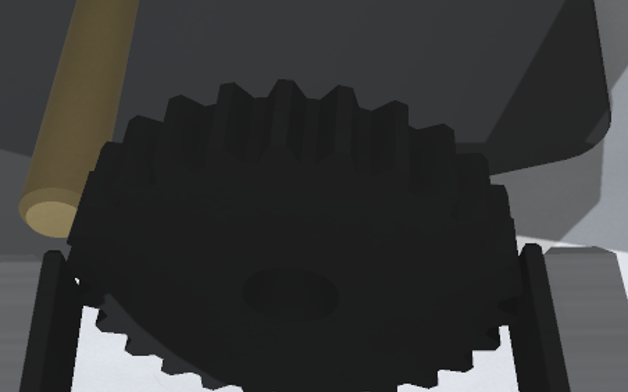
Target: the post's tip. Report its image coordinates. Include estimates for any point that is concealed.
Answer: [55, 220]
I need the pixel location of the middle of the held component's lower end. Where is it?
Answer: [296, 230]
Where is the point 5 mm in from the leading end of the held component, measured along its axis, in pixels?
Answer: [292, 272]
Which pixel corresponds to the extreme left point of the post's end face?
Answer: [25, 217]
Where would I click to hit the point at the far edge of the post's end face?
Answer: [56, 237]
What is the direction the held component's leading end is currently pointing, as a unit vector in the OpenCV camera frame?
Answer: [0.07, -0.63, 0.78]
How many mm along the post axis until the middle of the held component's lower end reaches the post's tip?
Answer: 10.1 mm
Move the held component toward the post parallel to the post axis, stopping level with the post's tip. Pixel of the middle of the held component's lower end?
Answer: [295, 154]
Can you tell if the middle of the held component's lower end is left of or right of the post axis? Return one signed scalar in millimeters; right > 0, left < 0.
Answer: 26.6
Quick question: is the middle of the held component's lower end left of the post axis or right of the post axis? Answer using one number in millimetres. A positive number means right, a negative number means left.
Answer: 26.6
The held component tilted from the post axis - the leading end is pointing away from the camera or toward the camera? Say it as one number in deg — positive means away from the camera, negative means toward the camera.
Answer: -1
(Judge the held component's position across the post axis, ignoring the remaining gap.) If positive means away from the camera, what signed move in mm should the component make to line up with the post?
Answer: +16.1 mm
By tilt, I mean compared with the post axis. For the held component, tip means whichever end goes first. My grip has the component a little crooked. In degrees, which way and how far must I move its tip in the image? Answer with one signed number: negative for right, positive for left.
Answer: 5°
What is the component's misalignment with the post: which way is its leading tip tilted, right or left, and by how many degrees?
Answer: Right, 5 degrees
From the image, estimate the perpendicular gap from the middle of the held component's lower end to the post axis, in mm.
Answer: 31.1
